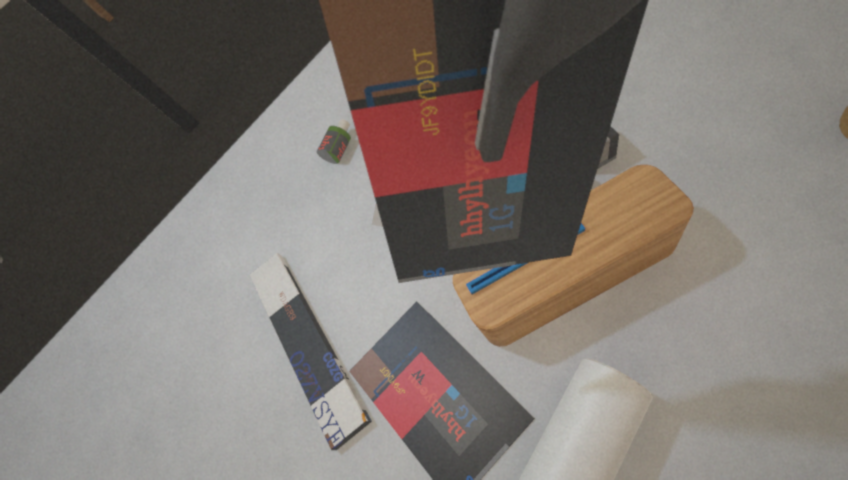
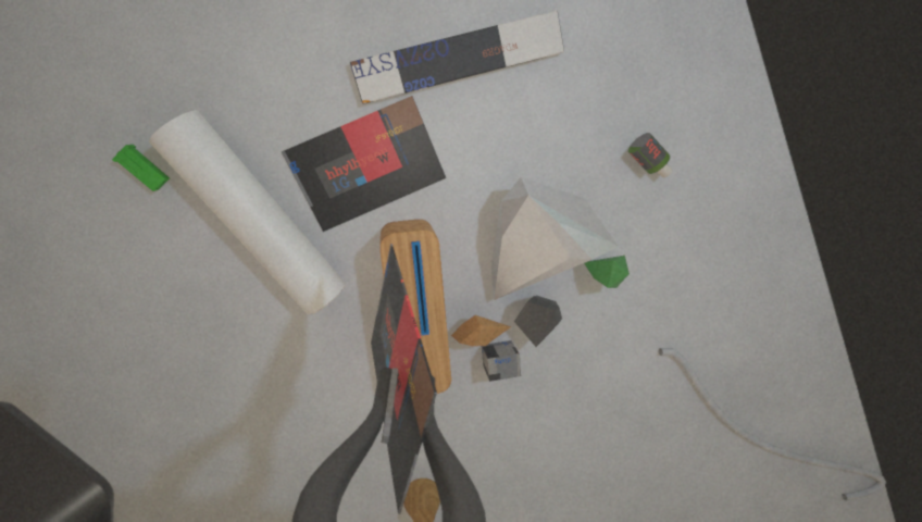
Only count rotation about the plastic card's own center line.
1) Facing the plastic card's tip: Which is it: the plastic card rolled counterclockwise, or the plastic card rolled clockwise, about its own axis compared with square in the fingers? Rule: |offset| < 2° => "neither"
counterclockwise

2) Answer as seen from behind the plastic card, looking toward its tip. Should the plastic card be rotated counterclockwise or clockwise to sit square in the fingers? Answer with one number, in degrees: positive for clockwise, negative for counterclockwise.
-2

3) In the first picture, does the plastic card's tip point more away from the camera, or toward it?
away
